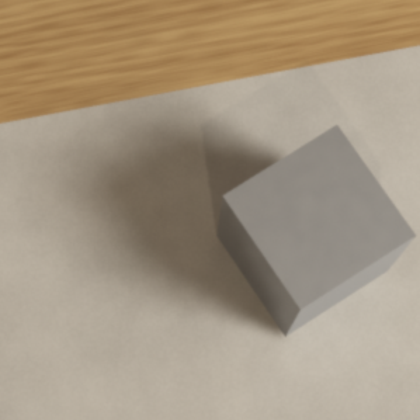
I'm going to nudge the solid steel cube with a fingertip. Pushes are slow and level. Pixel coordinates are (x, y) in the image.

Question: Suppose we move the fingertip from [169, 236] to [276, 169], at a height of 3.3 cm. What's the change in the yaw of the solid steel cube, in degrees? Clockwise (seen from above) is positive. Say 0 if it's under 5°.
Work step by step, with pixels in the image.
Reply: In the image, it goes mostly right.
The center of mass is at [310, 235]. Projected to the push's height, it's at [316, 222].
The push's line passes above the center of mass.
Pushing right, above the center of mass, turns it clockwise.
Answer: 41
